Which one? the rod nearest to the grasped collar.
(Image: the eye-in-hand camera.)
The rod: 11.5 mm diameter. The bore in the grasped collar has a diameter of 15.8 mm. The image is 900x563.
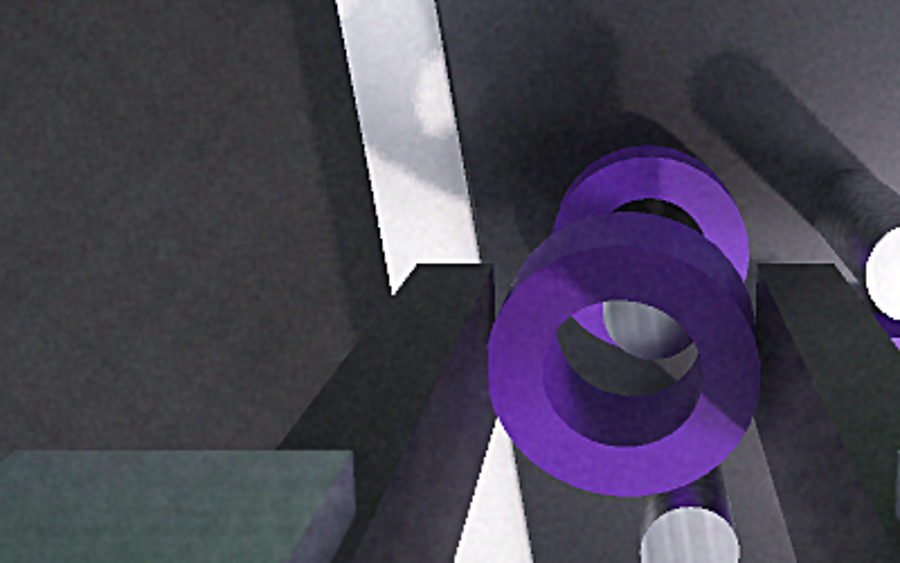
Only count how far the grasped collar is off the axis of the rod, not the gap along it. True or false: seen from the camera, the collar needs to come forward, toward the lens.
True
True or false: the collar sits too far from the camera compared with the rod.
True
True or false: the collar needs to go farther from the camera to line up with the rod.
False
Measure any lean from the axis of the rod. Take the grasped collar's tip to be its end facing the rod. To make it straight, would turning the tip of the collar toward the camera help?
No
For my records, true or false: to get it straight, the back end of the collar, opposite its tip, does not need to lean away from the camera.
True
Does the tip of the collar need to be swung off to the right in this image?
No.
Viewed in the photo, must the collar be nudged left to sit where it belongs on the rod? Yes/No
No
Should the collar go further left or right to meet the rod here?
right
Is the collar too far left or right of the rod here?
left
